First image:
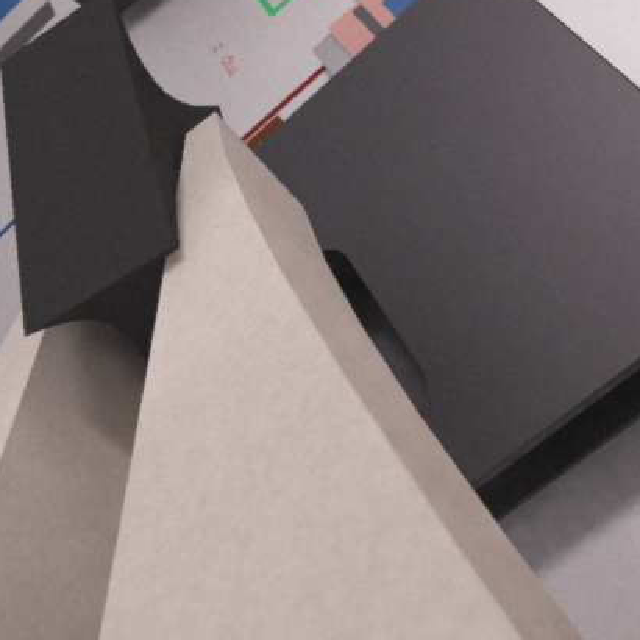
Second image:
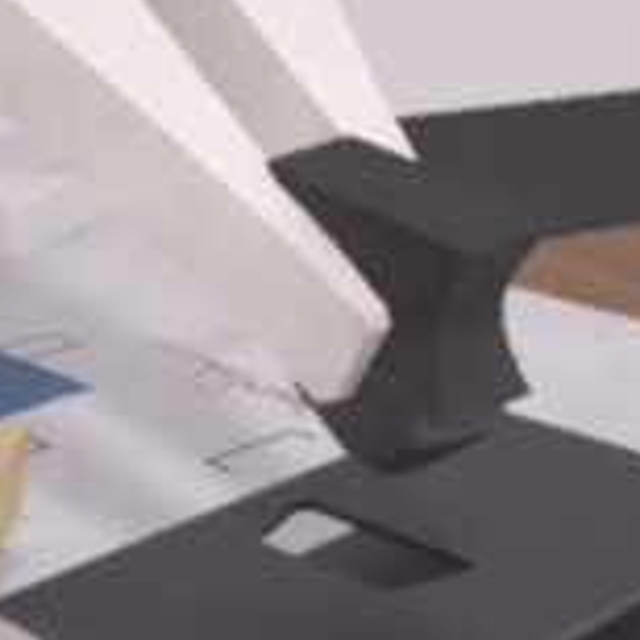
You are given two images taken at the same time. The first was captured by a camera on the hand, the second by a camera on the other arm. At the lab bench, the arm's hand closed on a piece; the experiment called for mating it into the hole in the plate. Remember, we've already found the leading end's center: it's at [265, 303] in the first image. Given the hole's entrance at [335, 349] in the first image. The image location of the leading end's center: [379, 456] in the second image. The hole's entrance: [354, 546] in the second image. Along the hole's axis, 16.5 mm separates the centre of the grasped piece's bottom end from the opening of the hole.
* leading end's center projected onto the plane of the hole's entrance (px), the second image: [369, 552]
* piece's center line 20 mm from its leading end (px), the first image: [185, 235]
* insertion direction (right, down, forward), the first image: [0.57, 0.39, 0.72]
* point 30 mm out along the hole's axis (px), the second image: [371, 367]
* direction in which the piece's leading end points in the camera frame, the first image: [0.52, 0.52, 0.68]

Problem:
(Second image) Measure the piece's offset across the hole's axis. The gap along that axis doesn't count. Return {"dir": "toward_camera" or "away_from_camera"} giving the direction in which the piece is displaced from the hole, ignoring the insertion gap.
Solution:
{"dir": "toward_camera"}

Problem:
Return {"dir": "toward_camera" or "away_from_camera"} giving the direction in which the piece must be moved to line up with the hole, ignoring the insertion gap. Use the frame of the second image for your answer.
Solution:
{"dir": "away_from_camera"}
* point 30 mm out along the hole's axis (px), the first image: [217, 290]

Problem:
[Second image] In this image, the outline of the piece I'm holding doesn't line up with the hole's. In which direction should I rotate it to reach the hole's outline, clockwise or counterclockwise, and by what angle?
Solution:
Counterclockwise, 8°.
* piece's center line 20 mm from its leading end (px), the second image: [391, 336]

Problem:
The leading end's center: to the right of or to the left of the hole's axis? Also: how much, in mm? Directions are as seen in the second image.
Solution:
2.5 mm right

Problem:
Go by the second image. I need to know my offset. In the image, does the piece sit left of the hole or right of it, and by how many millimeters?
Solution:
Right of it, 2.5 mm
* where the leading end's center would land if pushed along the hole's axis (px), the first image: [325, 334]

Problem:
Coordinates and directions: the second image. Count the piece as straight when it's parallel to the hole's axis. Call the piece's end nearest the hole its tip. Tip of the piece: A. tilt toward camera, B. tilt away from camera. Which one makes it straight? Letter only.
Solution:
A

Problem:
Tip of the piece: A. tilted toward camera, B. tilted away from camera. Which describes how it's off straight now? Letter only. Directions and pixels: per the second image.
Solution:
B
